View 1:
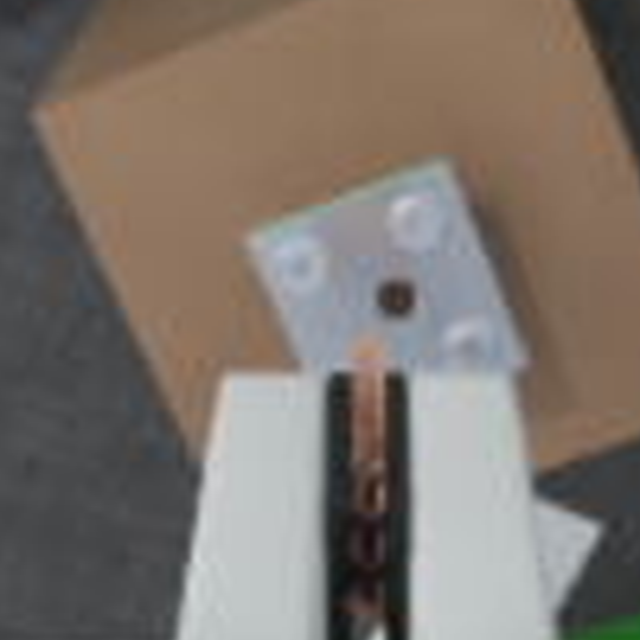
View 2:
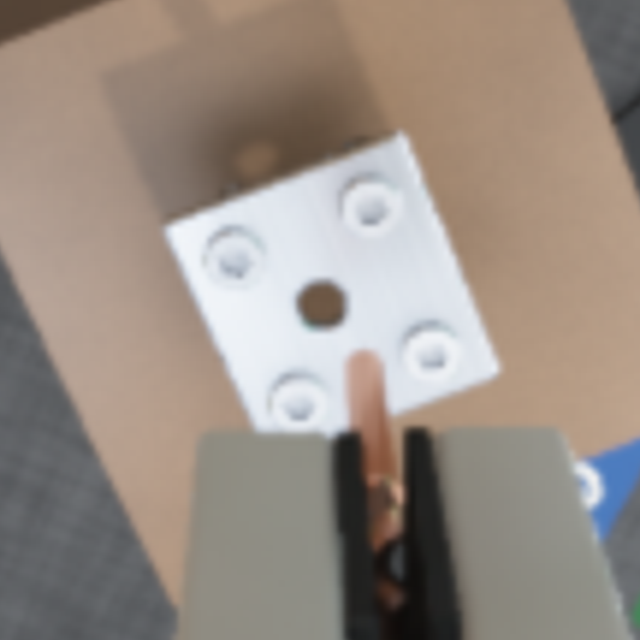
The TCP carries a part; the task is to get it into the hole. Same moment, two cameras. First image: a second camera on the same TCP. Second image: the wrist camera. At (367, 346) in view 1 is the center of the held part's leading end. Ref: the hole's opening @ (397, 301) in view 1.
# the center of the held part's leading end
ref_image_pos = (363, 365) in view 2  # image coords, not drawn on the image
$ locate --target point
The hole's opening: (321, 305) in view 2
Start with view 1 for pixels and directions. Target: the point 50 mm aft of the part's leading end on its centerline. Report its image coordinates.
(366, 556)
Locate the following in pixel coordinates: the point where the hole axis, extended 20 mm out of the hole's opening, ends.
(400, 366)
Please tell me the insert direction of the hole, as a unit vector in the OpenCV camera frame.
[0.00, -0.44, 0.90]
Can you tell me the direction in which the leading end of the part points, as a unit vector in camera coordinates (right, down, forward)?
[0.00, -0.44, 0.90]
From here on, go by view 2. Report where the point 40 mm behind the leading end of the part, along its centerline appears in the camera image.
(384, 579)
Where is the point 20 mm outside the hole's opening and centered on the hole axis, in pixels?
(325, 386)
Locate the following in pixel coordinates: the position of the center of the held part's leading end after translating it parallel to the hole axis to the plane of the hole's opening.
(357, 307)
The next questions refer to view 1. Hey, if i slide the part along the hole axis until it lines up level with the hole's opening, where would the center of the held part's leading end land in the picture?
(367, 299)
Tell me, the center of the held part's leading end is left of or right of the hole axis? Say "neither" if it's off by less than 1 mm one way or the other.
left
